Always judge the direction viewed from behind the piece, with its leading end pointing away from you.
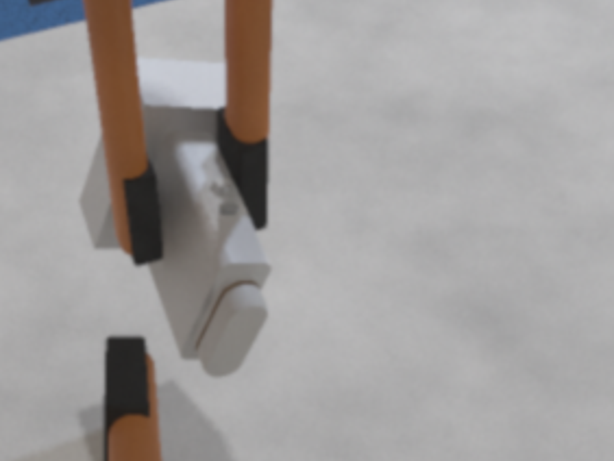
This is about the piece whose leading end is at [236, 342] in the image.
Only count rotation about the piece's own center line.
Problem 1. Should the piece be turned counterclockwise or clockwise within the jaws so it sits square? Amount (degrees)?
Clockwise, 21 deg
